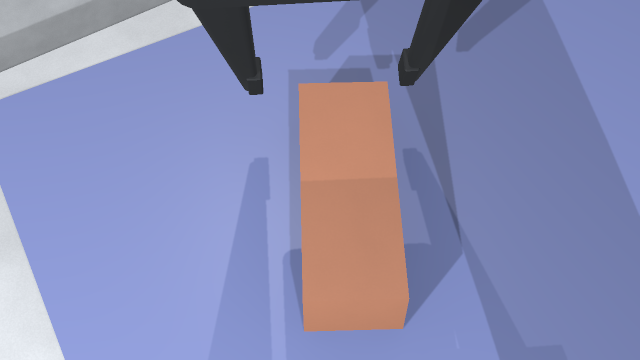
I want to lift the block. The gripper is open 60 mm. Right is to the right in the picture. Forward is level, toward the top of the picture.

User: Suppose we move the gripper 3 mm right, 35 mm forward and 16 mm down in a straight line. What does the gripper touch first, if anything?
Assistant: Nothing
